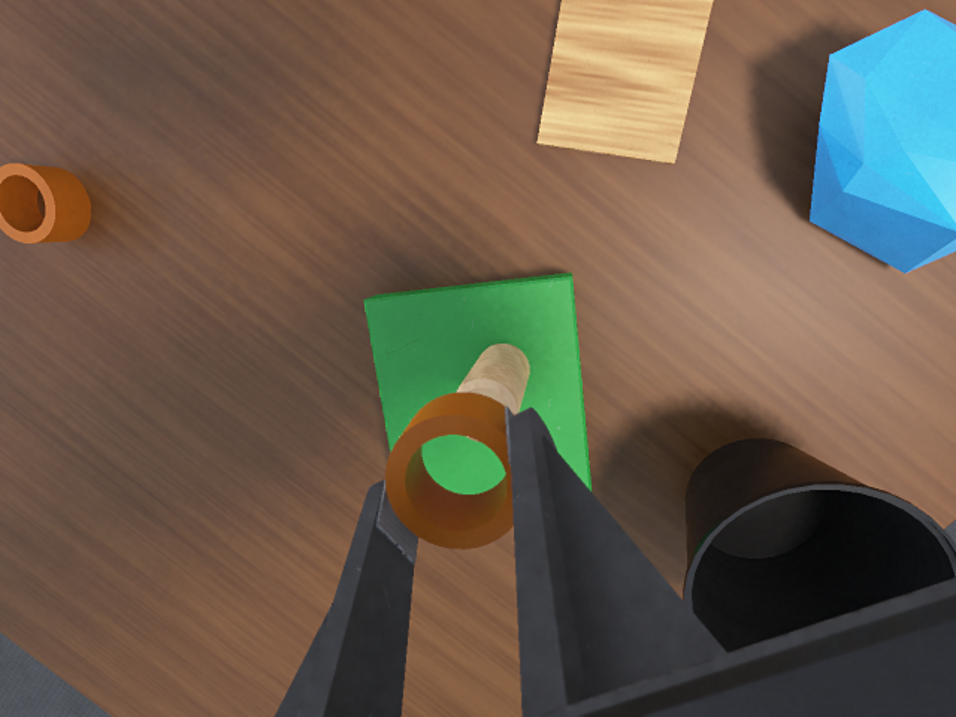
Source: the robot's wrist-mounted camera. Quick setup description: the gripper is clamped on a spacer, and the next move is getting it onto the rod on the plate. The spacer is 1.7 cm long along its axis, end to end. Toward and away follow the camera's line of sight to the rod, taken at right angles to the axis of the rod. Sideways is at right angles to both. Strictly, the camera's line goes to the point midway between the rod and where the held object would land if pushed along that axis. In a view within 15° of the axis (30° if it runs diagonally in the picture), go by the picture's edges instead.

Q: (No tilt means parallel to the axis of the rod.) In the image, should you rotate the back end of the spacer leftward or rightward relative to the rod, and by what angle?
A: Leftward, 2°
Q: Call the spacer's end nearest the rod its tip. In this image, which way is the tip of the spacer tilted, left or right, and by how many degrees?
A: Left, 2 degrees
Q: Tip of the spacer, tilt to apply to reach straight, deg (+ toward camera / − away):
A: 3°
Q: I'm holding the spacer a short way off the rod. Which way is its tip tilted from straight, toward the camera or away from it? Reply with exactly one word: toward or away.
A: away
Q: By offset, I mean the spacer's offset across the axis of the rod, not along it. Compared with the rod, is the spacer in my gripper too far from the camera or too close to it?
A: It's too far from the camera.
